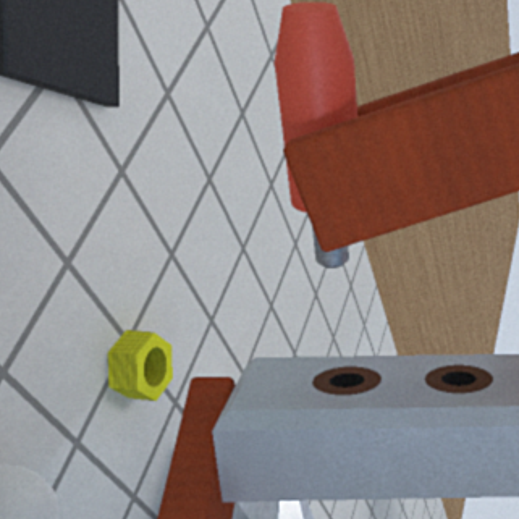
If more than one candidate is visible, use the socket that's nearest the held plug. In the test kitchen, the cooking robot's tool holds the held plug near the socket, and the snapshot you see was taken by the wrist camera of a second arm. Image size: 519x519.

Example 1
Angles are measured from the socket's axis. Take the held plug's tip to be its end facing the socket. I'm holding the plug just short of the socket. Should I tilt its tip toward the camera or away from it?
Toward the camera.
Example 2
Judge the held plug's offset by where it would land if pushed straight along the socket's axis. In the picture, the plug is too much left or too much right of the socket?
Too much left
